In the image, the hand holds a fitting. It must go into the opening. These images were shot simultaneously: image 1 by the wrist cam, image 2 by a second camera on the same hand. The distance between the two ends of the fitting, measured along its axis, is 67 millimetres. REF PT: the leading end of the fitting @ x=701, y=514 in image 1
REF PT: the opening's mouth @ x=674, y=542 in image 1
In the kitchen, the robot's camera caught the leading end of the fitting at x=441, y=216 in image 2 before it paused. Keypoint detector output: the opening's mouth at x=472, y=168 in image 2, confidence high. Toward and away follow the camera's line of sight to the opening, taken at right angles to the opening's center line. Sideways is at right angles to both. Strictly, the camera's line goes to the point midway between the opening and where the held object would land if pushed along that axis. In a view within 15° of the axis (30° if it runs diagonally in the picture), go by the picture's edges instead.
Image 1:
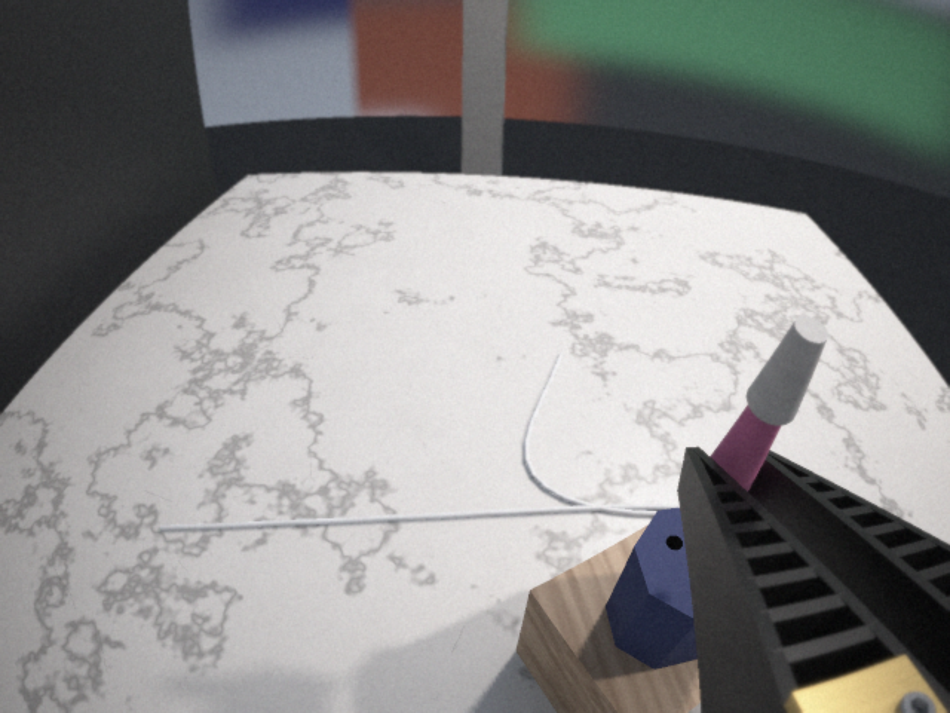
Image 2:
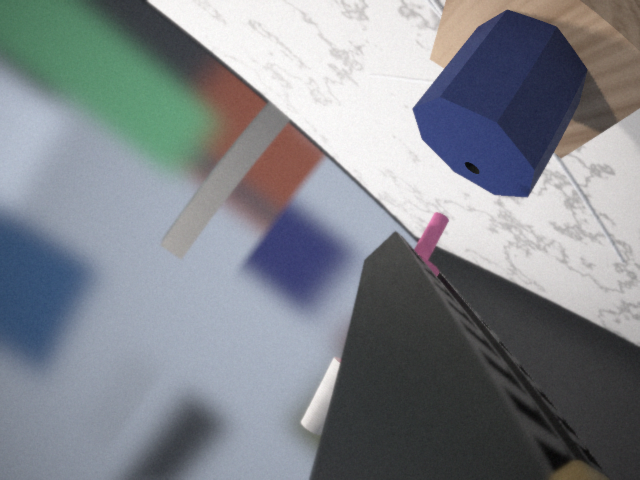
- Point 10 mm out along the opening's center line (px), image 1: x=684, y=523
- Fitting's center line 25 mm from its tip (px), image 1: x=734, y=463
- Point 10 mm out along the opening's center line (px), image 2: x=454, y=193
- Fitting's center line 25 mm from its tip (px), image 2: x=397, y=295
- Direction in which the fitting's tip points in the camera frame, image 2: [0.53, -0.84, 0.13]
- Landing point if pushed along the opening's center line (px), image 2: x=477, y=166
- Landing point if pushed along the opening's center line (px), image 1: x=680, y=551
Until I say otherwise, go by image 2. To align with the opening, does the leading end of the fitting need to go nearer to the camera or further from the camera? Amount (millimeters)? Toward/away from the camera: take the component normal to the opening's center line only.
Further, 3.3 mm
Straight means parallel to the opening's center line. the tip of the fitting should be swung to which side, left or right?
right
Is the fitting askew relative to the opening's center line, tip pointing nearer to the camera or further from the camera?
Further
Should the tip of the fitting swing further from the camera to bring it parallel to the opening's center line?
No
